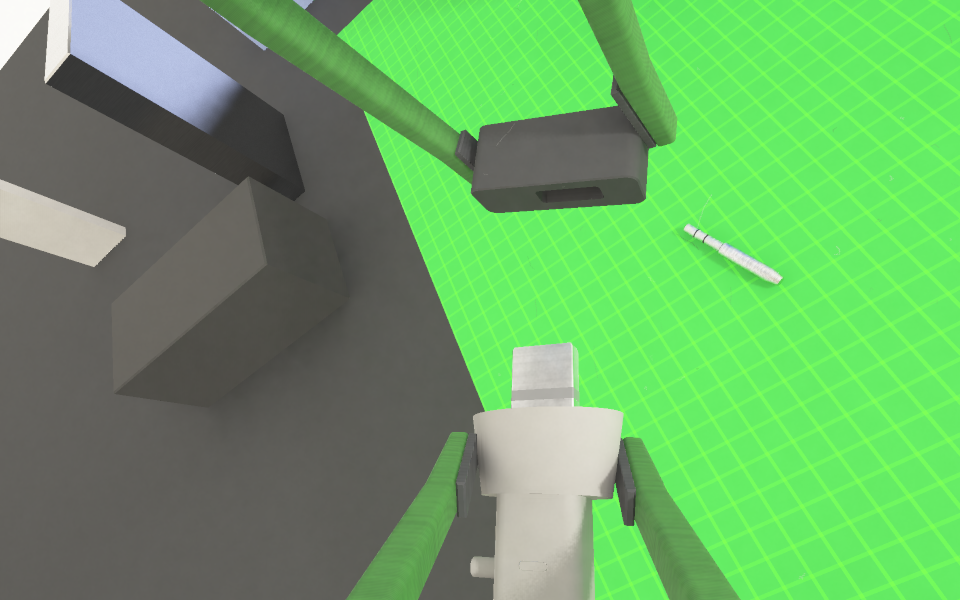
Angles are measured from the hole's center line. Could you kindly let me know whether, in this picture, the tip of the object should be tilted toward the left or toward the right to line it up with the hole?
The tip should be tilted toward the right.

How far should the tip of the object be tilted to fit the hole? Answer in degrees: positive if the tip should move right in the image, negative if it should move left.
+5°

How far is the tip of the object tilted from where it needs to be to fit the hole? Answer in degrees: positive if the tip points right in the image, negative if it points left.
-5°

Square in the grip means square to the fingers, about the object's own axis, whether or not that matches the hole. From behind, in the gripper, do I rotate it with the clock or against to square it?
with

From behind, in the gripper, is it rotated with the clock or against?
against

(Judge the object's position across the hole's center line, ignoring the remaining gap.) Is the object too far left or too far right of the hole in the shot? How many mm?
Left, 2.5 mm

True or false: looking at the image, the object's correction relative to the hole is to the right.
True

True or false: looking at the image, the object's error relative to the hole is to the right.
False

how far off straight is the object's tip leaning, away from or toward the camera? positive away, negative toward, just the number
+8°

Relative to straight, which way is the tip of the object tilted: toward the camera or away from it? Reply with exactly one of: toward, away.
away

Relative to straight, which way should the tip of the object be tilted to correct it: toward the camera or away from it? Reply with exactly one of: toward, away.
toward

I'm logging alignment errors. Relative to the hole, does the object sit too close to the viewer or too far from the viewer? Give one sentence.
It sits too far from the viewer.
